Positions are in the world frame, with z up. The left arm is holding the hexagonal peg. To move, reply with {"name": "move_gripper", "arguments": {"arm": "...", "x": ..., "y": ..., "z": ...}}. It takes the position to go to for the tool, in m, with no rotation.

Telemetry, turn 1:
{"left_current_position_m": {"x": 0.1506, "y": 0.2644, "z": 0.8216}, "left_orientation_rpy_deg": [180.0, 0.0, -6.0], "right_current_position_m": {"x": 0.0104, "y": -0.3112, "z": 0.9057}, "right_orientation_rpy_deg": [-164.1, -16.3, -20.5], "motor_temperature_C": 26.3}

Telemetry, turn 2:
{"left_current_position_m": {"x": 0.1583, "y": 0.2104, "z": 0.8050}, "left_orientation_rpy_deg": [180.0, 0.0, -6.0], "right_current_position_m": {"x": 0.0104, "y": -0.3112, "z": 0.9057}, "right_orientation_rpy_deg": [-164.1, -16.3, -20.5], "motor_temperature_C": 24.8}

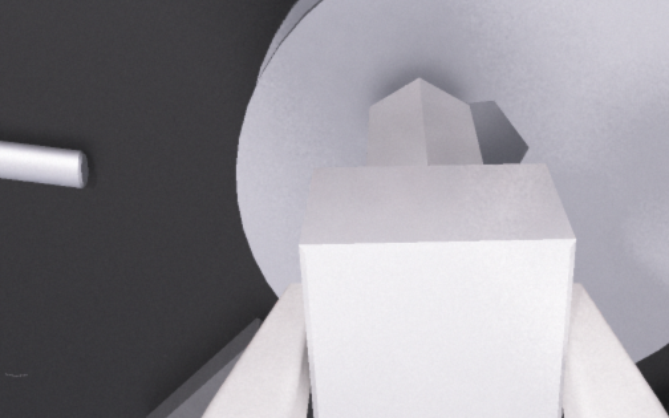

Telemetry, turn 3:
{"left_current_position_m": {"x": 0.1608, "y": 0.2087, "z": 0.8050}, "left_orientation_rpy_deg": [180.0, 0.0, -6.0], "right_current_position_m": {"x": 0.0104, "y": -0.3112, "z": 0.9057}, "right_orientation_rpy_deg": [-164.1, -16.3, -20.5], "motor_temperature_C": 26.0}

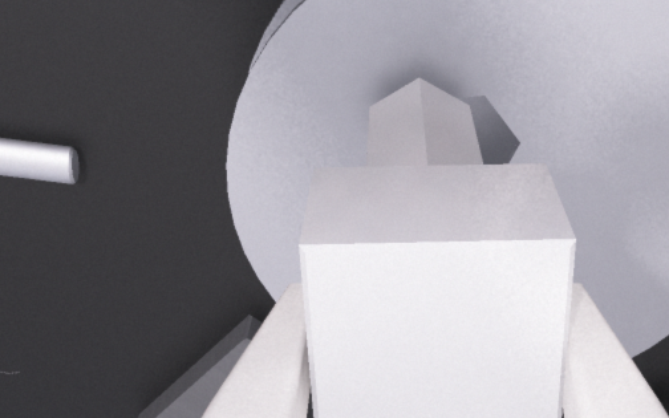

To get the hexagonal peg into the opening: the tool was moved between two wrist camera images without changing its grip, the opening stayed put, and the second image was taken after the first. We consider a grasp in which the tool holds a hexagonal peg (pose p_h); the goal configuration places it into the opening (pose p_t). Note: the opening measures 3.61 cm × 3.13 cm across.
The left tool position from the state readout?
{"x": 0.1608, "y": 0.2087, "z": 0.8050}
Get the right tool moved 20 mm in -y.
{"name": "move_gripper", "arguments": {"arm": "right", "x": 0.0104, "y": -0.3312, "z": 0.9057}}
